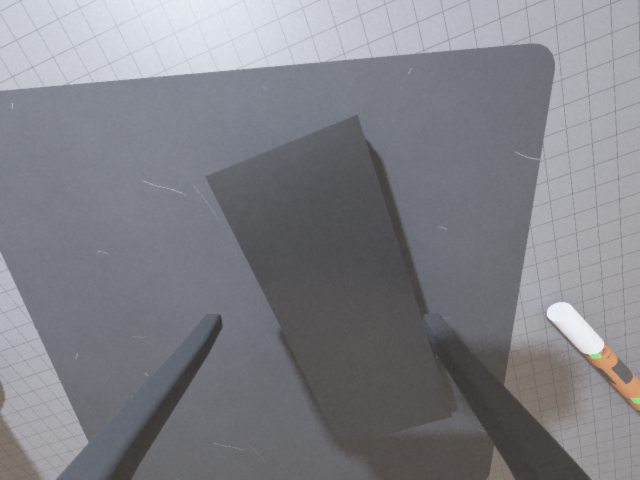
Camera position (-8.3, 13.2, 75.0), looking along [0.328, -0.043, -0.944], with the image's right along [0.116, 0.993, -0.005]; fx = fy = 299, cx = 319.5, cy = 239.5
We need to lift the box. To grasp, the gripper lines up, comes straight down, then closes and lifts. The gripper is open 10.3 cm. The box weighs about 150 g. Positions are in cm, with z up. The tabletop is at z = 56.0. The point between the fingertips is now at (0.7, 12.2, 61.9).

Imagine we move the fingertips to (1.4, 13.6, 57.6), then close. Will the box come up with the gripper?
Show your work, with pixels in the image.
Open fingertips: (266, 291) and (423, 290)
Their height above the table: 1.6 cm
Way in: clear.
The fingers overlap it by 1.9 cm from their tips.
Width at the pads: 8.9 cm
Once gripped, the pads press on it about 20° from head-on.
Weight: about 150 g
Center of mass: (345, 299), 0.6 cm horizontally from the middle of where it's gripped
The pads can hold that.
Answer: Yes.
